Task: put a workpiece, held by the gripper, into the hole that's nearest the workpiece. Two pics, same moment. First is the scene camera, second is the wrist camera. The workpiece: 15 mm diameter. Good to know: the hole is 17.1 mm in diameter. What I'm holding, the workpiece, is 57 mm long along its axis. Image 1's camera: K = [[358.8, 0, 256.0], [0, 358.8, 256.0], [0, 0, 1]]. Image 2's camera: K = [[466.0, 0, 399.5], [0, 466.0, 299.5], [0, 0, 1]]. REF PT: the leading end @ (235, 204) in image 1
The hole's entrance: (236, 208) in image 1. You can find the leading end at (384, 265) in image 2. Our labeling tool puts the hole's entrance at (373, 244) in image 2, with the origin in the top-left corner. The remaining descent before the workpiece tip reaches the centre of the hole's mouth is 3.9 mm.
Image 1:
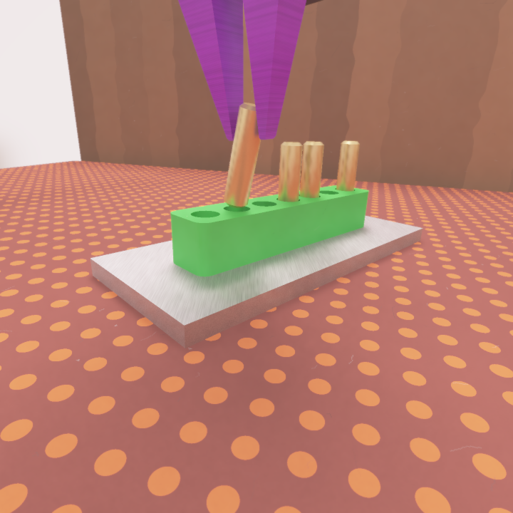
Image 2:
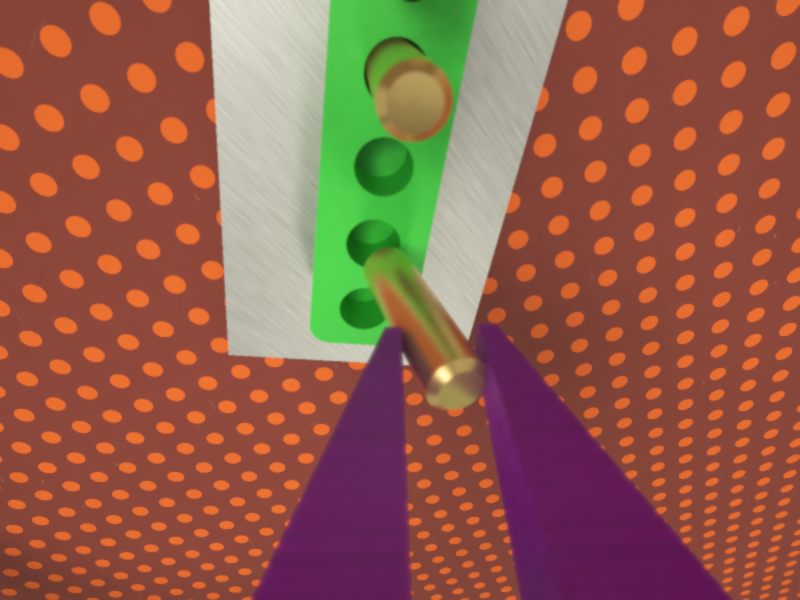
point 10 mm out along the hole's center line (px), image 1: (237, 192)
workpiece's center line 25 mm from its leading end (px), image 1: (242, 164)
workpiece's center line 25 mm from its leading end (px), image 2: (411, 309)
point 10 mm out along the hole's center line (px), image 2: (375, 259)
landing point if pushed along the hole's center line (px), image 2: (384, 260)
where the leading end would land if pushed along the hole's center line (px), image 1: (235, 210)

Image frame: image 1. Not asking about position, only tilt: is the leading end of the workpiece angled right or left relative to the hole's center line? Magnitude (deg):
9.5 degrees left

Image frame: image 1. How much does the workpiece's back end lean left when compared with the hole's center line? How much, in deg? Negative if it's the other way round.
-9.5

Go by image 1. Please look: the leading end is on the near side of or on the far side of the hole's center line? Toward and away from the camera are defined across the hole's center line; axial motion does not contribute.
near side

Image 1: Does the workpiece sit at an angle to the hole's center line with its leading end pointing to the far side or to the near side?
far side

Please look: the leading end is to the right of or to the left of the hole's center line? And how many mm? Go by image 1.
1 mm left

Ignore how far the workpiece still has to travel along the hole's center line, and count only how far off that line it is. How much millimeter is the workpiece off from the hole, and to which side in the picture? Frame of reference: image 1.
1 mm to the left

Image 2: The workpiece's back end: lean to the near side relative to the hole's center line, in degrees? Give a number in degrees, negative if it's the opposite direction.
-1.7
